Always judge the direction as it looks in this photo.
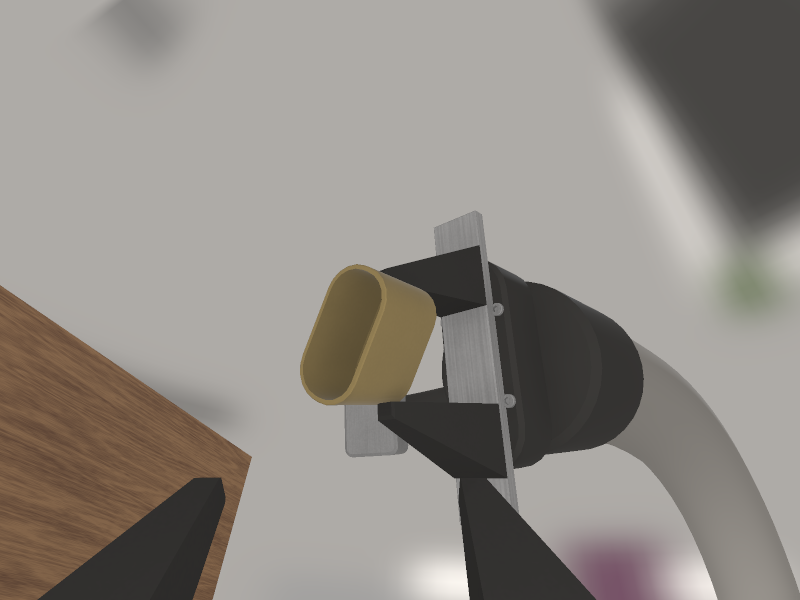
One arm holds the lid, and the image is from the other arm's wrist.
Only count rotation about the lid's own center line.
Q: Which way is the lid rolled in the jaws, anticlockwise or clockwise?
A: clockwise

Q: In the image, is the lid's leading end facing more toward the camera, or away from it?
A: toward
